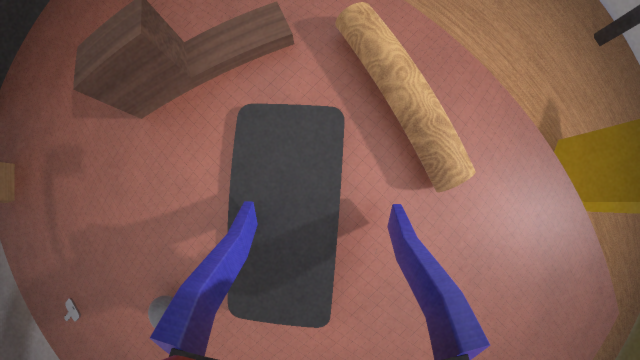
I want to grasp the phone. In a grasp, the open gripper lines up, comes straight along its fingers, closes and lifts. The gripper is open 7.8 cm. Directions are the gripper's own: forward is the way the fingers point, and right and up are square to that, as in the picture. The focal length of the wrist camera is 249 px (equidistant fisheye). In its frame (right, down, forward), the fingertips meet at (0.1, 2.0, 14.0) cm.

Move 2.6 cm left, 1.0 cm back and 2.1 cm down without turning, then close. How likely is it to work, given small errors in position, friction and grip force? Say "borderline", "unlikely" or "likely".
likely

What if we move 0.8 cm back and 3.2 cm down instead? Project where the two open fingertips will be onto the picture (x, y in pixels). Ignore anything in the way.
(260, 259) and (382, 261)
